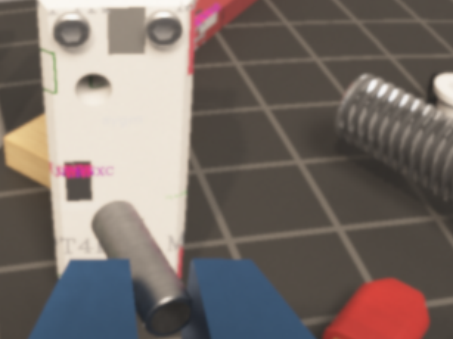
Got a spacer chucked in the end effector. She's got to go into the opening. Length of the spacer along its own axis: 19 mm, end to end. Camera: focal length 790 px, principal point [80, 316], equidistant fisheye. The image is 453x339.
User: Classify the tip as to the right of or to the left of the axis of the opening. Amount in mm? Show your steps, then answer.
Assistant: Tip at [114, 220], opening at [93, 89]
Gap along the axis ≈ 42.7 mm
Pushed straight in, it lands at [105, 64]
Its miss has a component of 13.0 px to the right
Scale that way ≈ 5.75 px/mm
Offset = 13.0 / 5.75 = 2.3 mm
Final answer: right, 2.3 mm

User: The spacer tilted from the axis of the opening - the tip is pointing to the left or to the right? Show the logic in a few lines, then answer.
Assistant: Tip at [114, 220]
10 mm back along its center line: [142, 268]
If it were straight, that would be at [116, 272]
The difference has a component of 26.2 px to the right
At about 8.3 px/mm, that's 26.2 / 8.3 = 3.2 mm
Its back end leans asin(3.2 / 10) = 19° that way, so its tip points to the left
Final answer: left

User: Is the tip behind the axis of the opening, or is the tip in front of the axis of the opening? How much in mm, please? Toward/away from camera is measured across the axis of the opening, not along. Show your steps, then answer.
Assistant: Tip at [114, 220], opening at [93, 89]
Gap along the axis ≈ 42.7 mm
Pushed straight in, it lands at [105, 64]
Its miss has a component of 24.1 px toward the viewer
Scale that way ≈ 4.96 px/mm
Offset = 24.1 / 4.96 = 4.9 mm
Final answer: in front, 4.9 mm

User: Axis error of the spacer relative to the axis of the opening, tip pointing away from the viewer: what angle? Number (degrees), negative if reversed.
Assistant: 0
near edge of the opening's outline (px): [92, 72]
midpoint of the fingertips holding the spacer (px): [156, 300]
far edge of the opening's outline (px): [94, 105]
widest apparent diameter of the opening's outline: 38 px
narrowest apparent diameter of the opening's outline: 32 px
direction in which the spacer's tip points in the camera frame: [-0.32, -0.67, 0.67]
